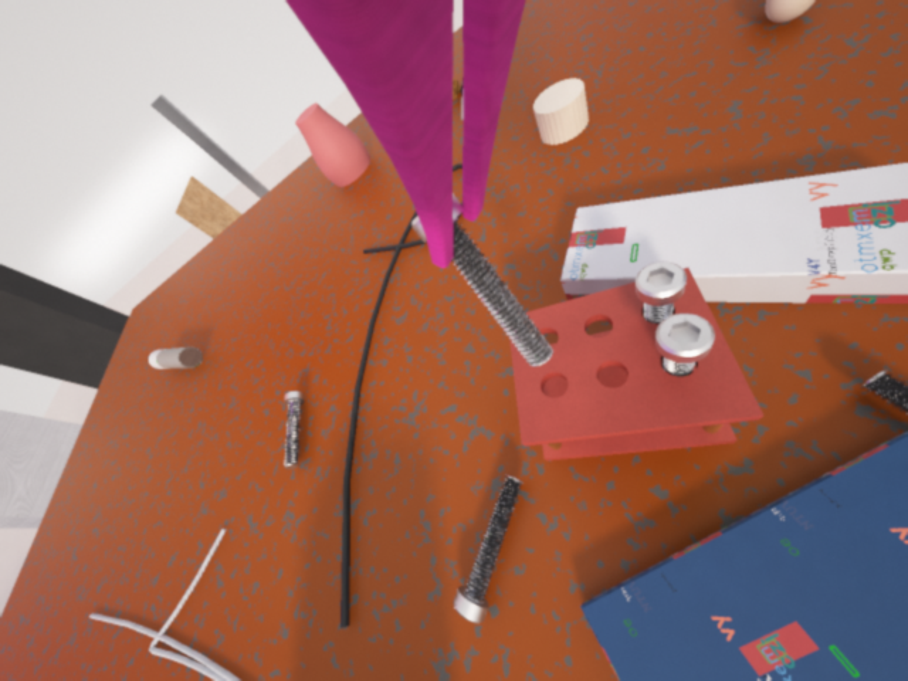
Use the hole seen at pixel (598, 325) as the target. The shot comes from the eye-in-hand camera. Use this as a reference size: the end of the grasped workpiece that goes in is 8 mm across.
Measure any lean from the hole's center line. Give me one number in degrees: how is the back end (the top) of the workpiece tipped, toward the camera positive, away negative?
-31°

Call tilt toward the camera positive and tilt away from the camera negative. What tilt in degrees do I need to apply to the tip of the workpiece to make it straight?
-31°

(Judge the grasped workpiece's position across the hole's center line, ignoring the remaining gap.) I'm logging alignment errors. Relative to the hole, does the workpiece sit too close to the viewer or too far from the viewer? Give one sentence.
It sits too close to the viewer.

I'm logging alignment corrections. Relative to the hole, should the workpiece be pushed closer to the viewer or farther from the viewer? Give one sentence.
It should be pushed farther from the viewer.

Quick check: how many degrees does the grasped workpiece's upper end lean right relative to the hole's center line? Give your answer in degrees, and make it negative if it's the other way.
-11

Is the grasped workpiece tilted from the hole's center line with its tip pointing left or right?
Right

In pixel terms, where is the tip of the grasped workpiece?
(541, 357)

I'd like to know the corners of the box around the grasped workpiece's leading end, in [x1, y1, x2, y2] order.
[529, 348, 553, 367]

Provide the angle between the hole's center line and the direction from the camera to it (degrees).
29°

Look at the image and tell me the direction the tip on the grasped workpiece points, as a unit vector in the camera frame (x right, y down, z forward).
[0.61, 0.73, 0.31]

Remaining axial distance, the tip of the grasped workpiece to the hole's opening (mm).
24.6 mm

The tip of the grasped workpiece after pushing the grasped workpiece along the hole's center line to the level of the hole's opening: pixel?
(559, 386)
